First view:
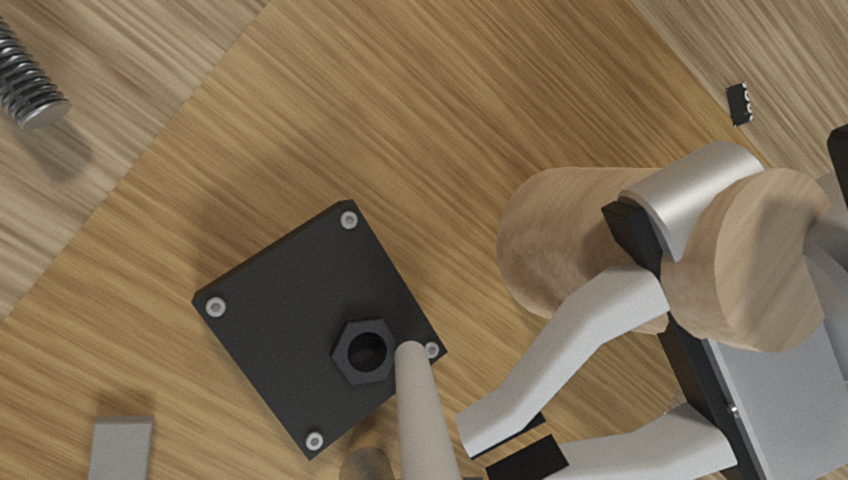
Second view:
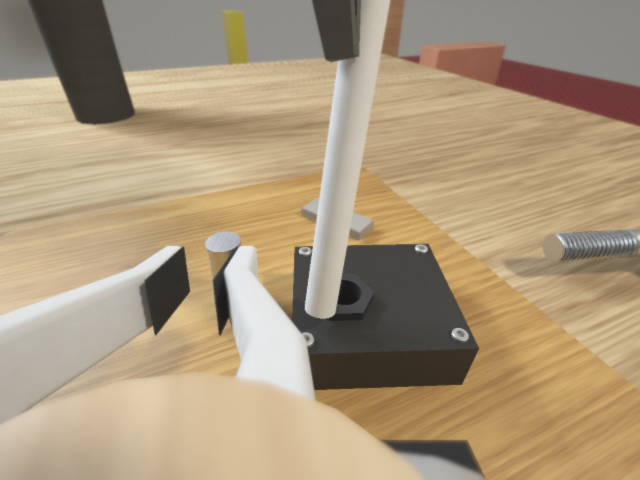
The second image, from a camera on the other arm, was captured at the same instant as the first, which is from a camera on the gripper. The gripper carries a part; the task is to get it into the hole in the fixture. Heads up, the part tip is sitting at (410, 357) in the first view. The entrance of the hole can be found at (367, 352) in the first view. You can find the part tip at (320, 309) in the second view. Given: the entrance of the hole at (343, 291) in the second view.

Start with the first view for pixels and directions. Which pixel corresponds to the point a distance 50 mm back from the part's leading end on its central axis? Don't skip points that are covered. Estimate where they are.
(420, 413)
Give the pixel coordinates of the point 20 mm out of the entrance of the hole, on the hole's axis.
(383, 367)
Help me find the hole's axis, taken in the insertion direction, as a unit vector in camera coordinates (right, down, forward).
[-0.35, -0.04, 0.94]
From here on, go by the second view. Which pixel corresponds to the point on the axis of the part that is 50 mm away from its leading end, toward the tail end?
(339, 181)
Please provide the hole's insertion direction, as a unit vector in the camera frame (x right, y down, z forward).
[0.00, 0.80, 0.60]
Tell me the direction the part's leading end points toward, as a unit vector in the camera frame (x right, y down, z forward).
[-0.13, 0.92, 0.36]
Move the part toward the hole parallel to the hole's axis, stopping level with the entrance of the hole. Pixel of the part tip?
(320, 314)
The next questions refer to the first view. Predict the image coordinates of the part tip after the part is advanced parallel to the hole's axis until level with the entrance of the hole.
(408, 355)
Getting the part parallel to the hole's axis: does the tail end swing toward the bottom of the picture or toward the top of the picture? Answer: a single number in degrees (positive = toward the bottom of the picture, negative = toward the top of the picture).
-1
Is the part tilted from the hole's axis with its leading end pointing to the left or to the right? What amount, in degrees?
Right, 17°
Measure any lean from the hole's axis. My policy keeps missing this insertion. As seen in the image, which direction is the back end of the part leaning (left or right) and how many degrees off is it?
Left, 17 degrees
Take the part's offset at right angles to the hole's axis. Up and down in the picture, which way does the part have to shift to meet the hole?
Up
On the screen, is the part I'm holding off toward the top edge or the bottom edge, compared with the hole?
bottom
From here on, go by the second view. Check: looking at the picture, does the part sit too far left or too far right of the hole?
Too far left
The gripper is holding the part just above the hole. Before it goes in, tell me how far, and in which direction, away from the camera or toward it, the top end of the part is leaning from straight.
16 degrees, away from the camera
